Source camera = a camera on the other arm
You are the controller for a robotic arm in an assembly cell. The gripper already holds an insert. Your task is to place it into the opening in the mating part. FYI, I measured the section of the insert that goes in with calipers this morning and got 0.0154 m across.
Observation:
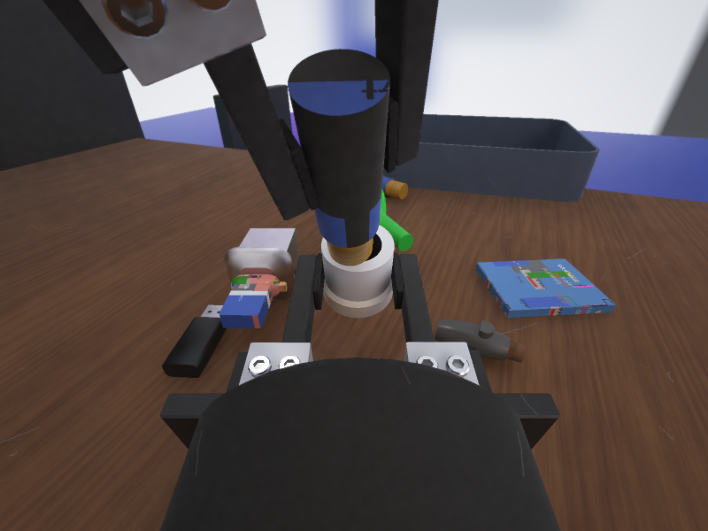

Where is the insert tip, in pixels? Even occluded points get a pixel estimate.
[350, 247]
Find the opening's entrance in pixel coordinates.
[357, 244]
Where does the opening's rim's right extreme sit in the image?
[382, 243]
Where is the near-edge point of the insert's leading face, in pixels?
[350, 266]
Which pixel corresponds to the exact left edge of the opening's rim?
[333, 244]
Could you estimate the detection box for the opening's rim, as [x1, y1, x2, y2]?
[333, 227, 382, 261]
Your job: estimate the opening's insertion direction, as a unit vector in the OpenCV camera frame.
[0.01, 0.66, 0.75]
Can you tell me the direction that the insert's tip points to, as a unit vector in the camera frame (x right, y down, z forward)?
[0.02, 0.45, 0.89]
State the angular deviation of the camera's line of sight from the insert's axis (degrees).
30°
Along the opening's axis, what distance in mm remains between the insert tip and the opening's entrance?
2.5 mm
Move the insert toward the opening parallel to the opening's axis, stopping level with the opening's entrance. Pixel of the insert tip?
[350, 252]
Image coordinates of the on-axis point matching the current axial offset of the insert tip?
[357, 238]
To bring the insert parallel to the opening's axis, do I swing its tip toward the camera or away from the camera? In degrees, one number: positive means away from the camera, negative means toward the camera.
-15
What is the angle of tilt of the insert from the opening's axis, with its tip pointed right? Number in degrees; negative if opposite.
1
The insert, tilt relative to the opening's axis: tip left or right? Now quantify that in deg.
Right, 1°
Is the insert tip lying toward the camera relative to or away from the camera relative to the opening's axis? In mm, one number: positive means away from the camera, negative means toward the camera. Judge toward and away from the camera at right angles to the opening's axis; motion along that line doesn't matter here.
-4.0
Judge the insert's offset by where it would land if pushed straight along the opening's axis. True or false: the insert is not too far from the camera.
True
